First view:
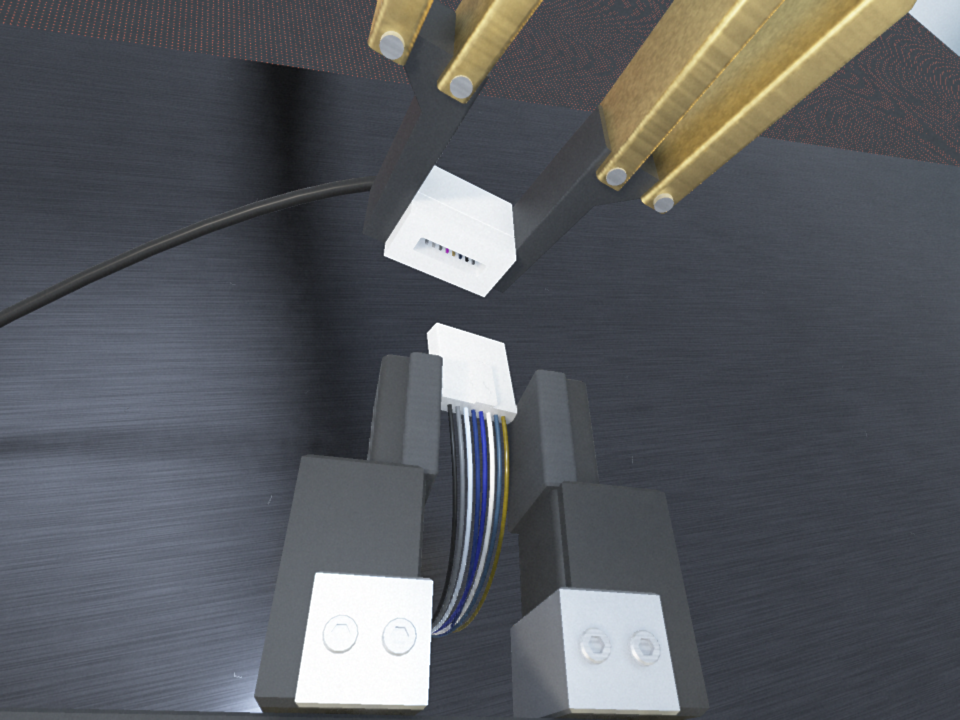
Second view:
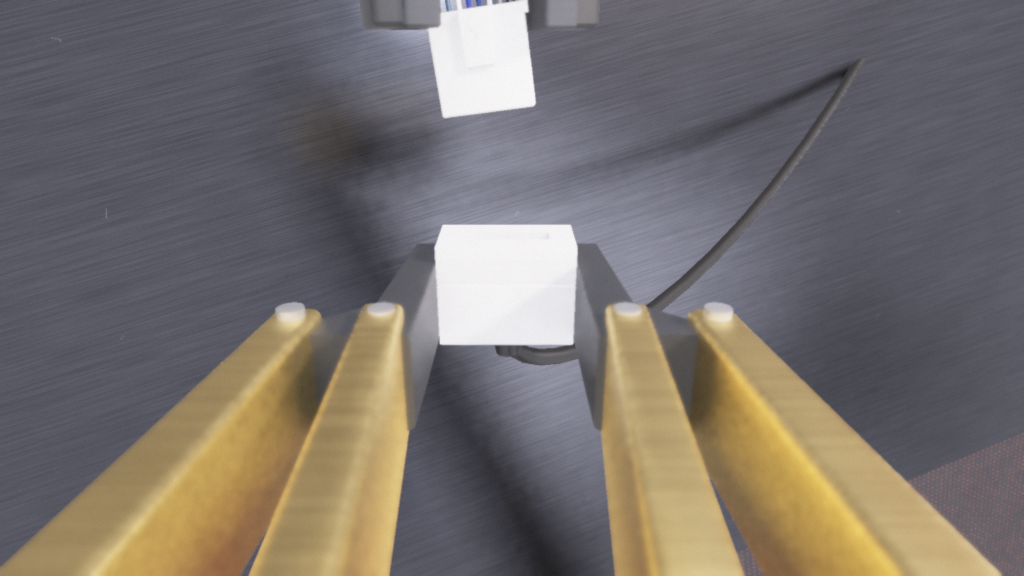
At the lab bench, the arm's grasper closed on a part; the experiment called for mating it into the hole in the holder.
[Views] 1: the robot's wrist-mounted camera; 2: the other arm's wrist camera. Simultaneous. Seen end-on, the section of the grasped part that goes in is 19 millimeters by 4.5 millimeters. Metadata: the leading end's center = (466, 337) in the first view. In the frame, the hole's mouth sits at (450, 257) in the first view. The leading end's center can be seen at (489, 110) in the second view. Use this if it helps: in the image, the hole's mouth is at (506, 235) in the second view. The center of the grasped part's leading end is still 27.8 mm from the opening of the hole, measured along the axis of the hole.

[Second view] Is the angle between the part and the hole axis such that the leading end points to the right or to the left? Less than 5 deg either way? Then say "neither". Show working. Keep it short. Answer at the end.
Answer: Leading end at (489, 110)
10 mm back along its center line: (482, 59)
If it were straight, that would be at (488, 59)
The difference has a component of 6.7 px to the left
At about 5.01 px/mm, that's 6.7 / 5.01 = 1.3 mm
Its back end leans asin(1.3 / 10) = 7° that way, so its leading end points to the right
So: right
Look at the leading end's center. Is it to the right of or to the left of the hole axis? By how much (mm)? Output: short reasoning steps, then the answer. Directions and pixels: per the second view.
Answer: Leading end at (489, 110), hole at (506, 235)
Gap along the axis ≈ 27.8 mm
Pushed straight in, it lands at (491, 239)
Its miss has a component of 15.1 px to the left
Scale that way ≈ 4.43 px/mm
Offset = 15.1 / 4.43 = 3.4 mm
So: left, 3.4 mm
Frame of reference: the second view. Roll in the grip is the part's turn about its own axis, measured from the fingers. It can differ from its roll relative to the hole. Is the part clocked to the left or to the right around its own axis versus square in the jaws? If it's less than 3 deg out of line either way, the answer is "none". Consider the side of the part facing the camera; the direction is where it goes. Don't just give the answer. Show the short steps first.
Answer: Across its leading end, its midline runs from (444, 117) to (535, 104)
Square in the fingers, that would run from (444, 118) to (532, 103)
So it's rolled about 21° to the left
So: left
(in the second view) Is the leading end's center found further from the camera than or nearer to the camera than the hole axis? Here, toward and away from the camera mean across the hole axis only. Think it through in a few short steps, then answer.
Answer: The second view: leading end at (489, 110), hole at (506, 235)
The first view: leading end at (466, 337), hole at (450, 257)
Let g be the gap along the axis, d the offset away from the second view's camera, and s the offset to the right in the second view
s ≈ -3.4 mm
In the second view it looks 25.6 mm out along the axis: 0.95 g + 0.31 d = 25.6
In the first view it looks 4.1 mm across the axis (right is positive): -0.45 d - 0.89 s = 4.1
Solving: g = 27.7 mm, d = -2.4 mm
So: nearer
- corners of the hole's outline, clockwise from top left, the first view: (421, 236), (487, 265), (477, 277), (412, 249)
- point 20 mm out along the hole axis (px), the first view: (449, 314)
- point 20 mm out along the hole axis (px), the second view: (506, 147)
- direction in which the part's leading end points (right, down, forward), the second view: [0.13, 0.91, 0.38]
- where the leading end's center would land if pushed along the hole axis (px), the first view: (466, 256)
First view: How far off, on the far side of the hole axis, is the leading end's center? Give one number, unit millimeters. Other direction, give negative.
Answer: -0.6
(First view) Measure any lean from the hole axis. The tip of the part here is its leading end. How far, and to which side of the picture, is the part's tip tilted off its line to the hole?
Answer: 7° to the left
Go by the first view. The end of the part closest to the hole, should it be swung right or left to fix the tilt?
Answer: It should be swung right.
